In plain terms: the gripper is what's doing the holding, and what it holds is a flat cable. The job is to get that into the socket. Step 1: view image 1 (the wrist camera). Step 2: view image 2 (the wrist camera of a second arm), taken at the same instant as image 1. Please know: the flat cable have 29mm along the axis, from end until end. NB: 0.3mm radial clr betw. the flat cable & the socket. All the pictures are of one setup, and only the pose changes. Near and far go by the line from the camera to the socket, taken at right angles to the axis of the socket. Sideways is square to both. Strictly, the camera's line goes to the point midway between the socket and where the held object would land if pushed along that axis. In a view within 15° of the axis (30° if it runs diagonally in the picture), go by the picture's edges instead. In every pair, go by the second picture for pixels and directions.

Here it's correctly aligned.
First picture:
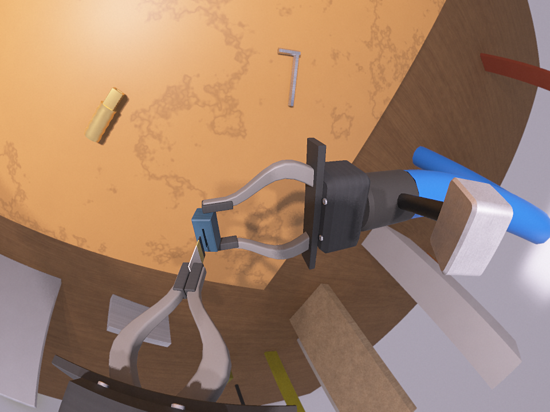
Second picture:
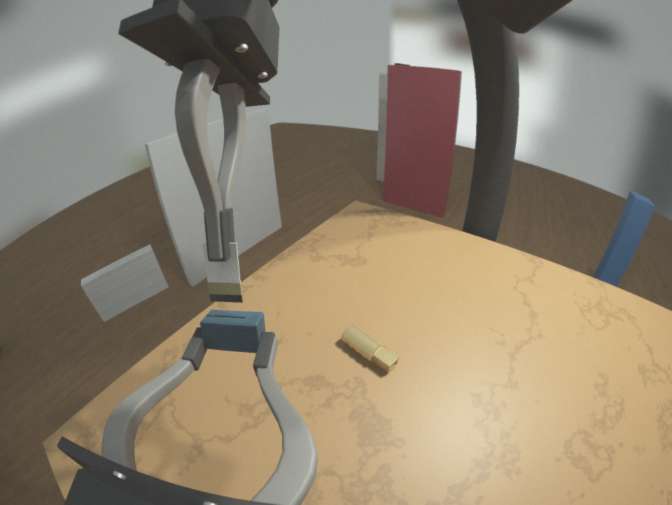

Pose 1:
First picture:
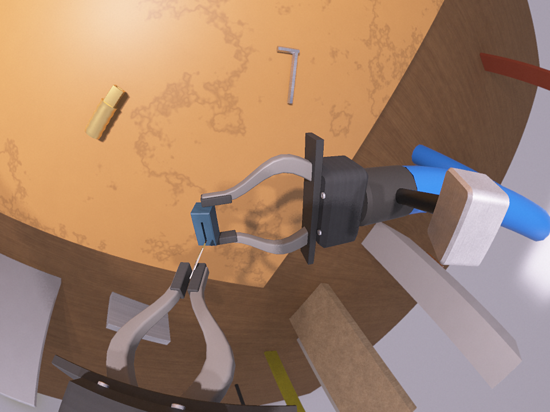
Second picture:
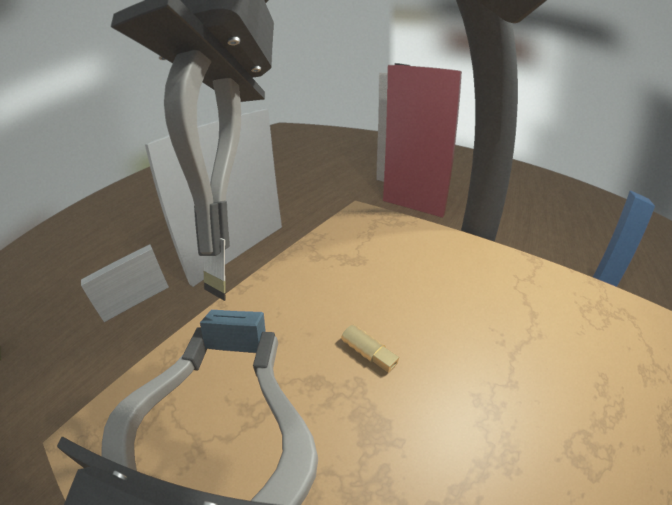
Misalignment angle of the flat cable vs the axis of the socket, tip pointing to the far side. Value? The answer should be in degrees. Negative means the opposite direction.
+4
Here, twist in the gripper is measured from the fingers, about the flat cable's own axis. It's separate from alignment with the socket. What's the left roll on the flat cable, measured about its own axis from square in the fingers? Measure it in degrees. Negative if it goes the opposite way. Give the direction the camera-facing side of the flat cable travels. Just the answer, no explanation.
+31
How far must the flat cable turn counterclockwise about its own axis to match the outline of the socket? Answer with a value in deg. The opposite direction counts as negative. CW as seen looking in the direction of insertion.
+32

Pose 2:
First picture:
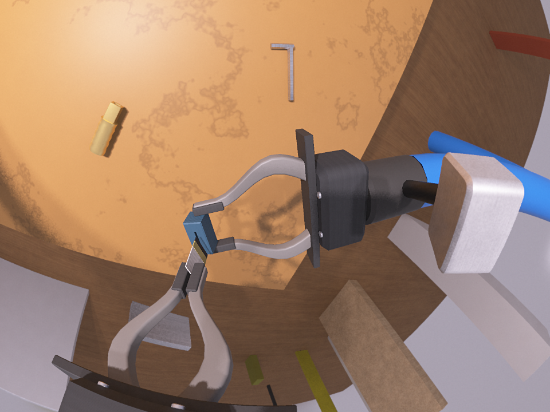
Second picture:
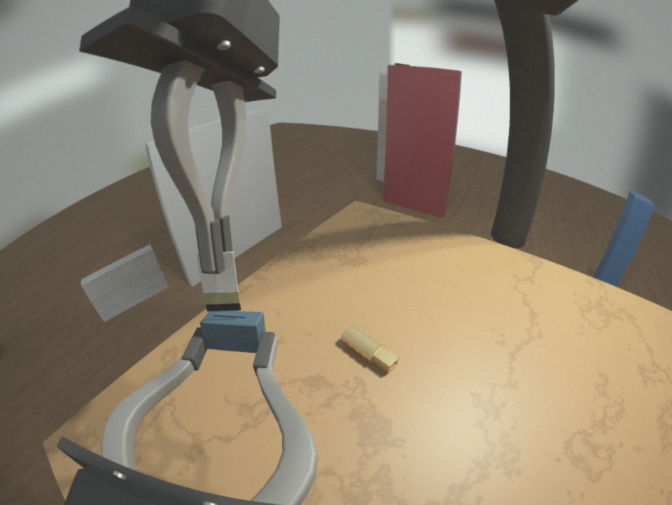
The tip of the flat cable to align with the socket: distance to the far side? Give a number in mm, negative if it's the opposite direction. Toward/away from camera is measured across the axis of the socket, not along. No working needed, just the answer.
+4
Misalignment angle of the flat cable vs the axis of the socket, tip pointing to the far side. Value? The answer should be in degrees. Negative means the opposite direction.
+5
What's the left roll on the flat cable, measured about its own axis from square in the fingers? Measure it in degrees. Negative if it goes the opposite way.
-17
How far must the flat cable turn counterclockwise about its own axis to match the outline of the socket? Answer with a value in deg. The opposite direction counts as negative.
-10
